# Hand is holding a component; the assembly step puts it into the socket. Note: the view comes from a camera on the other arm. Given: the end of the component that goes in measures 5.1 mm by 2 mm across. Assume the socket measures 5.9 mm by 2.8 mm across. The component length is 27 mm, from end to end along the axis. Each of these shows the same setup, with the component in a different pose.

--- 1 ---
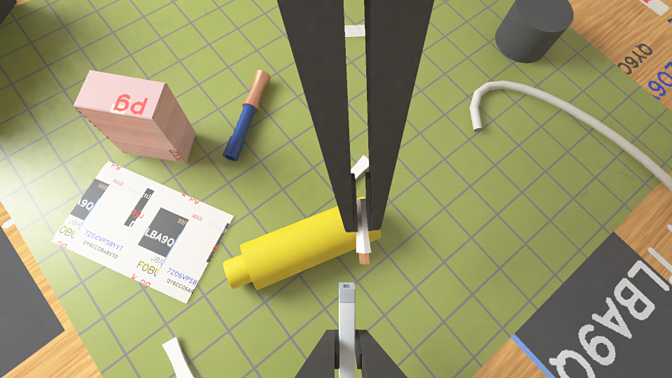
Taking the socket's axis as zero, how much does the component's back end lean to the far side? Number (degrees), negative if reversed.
+5.3

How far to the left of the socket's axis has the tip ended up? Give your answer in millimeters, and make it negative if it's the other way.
-7.5
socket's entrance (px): (346, 285)

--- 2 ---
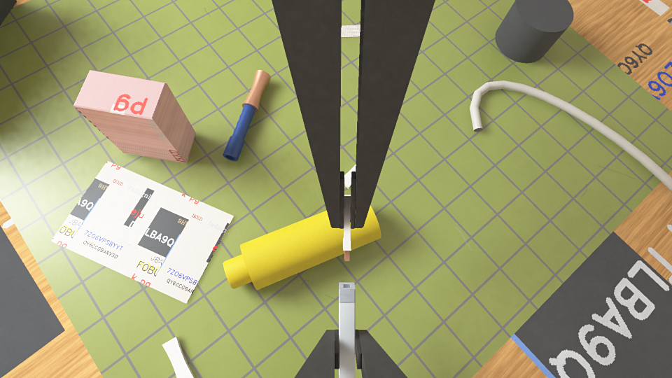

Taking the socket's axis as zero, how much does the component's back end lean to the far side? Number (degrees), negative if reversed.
0.0

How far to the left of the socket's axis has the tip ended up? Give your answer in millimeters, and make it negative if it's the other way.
0.0
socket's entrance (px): (346, 285)

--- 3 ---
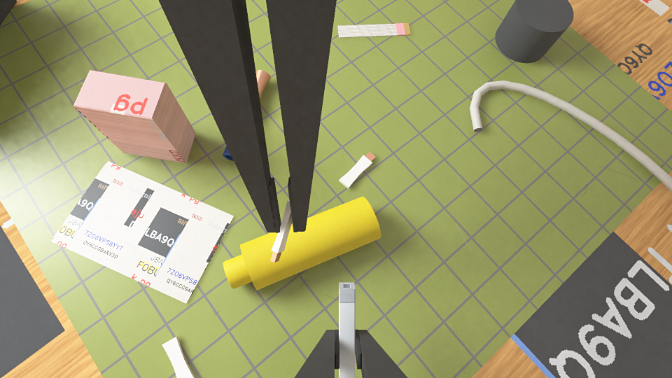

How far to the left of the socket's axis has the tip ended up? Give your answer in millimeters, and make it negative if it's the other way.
+31.3
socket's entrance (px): (346, 285)

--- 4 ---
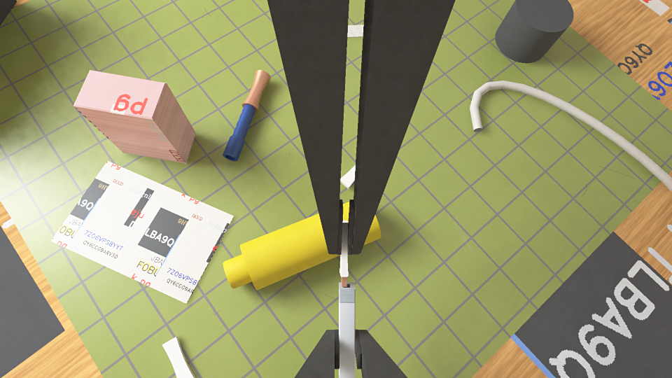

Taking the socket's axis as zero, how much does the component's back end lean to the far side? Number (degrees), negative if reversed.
0.0

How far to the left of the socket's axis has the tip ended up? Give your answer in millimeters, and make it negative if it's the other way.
+1.3
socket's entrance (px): (346, 285)

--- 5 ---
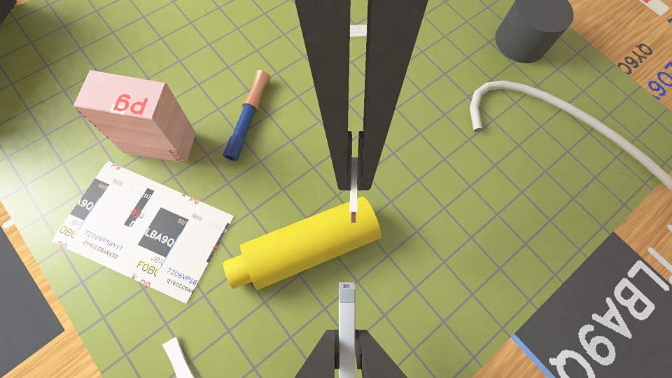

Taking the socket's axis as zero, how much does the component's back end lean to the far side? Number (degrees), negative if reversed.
+3.0

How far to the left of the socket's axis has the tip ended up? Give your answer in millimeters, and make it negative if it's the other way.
-2.7
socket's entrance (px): (346, 285)

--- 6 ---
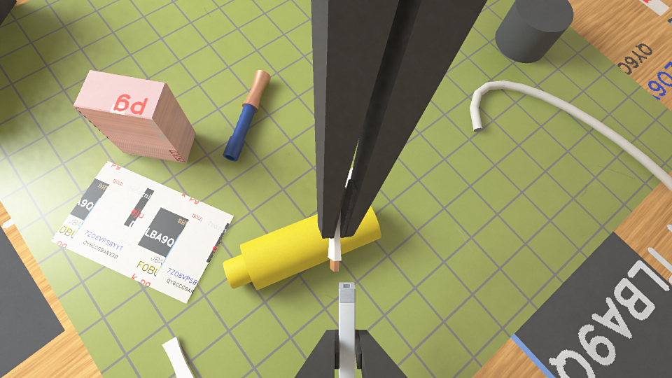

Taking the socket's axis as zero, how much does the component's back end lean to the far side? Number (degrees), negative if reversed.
-0.2

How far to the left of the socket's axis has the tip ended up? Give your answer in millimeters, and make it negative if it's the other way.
+5.2
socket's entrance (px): (346, 285)

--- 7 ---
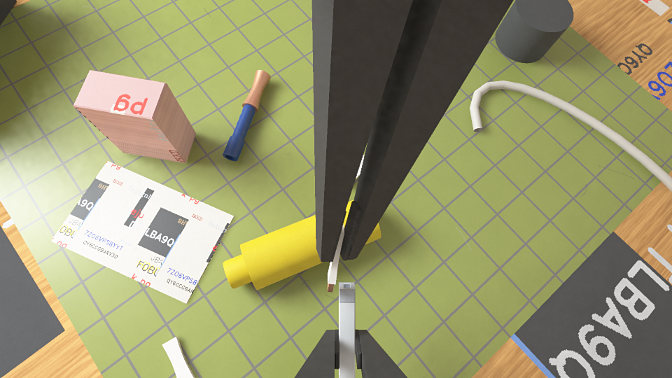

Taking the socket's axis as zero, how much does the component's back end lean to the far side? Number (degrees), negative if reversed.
-17.5

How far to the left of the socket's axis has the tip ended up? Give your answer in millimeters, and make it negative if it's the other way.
+7.0
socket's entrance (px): (346, 285)

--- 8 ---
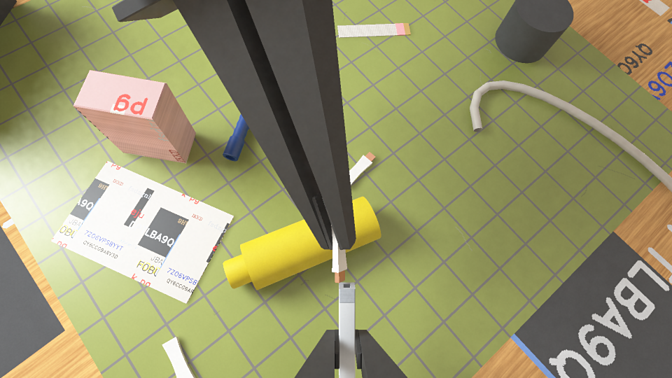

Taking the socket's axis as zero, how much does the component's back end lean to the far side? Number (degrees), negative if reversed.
+2.0

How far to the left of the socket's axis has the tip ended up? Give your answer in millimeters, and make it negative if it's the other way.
+2.9
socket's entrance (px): (346, 285)
